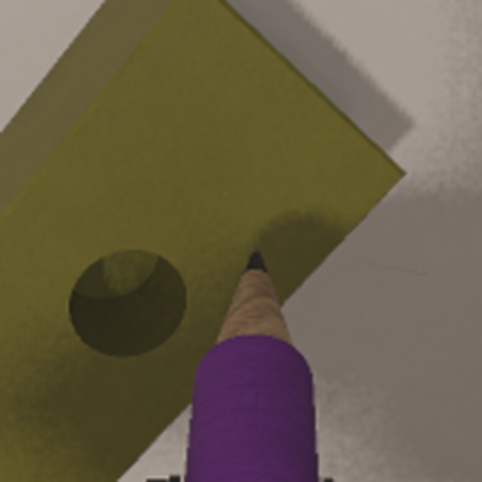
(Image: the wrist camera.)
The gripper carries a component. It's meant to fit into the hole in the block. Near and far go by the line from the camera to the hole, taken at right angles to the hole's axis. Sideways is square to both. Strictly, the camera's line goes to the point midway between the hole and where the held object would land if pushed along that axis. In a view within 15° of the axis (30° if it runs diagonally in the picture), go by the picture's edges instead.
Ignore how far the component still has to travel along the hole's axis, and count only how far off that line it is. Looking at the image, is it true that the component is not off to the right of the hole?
No
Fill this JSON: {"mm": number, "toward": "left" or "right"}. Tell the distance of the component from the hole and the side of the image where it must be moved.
{"mm": 23.4, "toward": "left"}
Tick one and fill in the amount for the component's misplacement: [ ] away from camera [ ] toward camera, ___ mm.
Toward camera, 1.3 mm
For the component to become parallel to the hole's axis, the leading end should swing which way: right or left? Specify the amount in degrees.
left, 15.9°
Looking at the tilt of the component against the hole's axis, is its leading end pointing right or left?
right
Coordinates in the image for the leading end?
[256, 255]
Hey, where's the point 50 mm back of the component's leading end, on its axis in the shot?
[252, 429]
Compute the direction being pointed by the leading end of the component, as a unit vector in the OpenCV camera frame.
[0.06, -0.58, 0.81]
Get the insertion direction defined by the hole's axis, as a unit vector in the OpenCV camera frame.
[-0.24, -0.54, 0.81]
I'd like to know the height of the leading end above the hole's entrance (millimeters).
8.0 mm
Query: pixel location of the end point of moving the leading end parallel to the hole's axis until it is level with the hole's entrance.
[243, 235]
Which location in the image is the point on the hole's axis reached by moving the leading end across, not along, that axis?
[137, 326]
